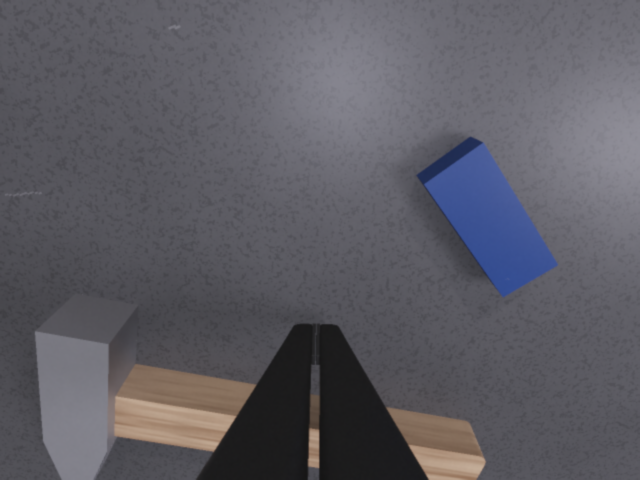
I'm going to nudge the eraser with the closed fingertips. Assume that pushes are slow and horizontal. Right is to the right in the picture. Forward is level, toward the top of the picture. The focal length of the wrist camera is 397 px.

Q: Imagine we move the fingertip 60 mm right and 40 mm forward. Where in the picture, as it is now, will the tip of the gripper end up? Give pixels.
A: (494, 227)

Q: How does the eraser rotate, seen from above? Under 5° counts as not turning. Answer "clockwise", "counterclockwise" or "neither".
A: counterclockwise
